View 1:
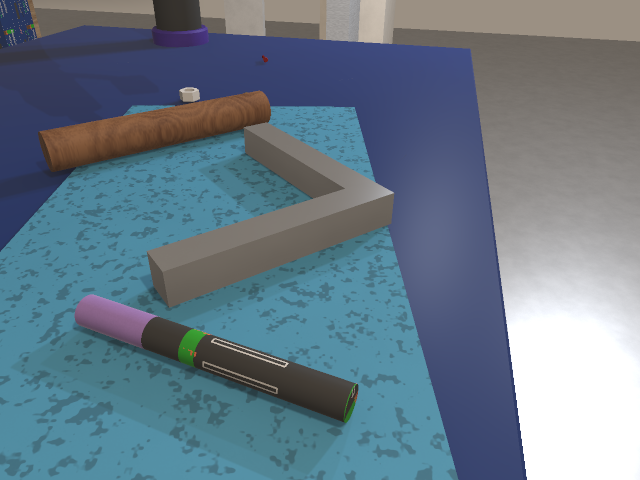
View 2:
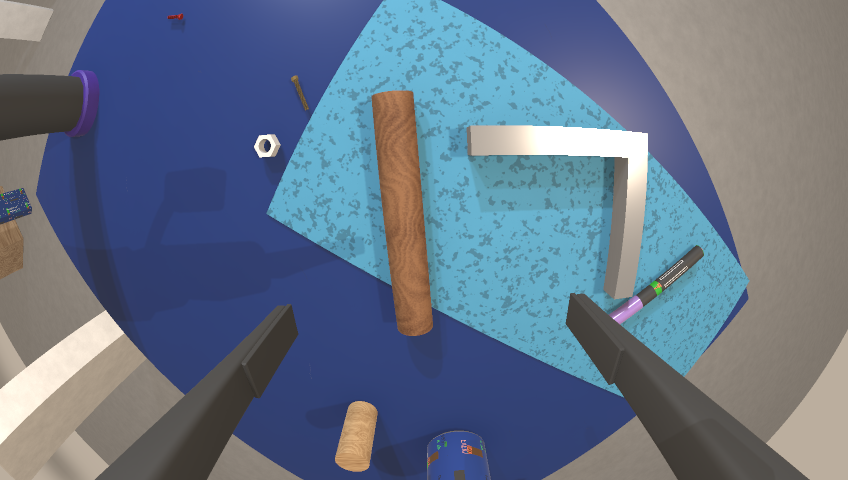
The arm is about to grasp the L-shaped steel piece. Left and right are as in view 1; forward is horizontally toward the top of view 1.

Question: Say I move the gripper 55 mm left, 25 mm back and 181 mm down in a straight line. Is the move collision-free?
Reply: No.
